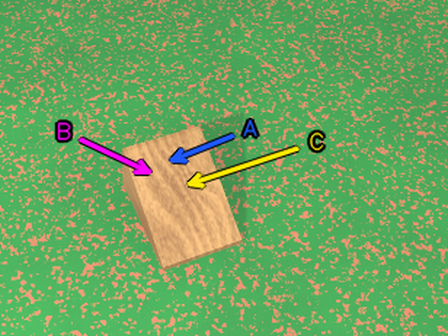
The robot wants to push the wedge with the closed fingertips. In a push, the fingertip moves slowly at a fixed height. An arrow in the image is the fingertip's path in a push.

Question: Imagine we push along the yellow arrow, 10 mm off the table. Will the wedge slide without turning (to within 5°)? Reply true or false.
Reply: true
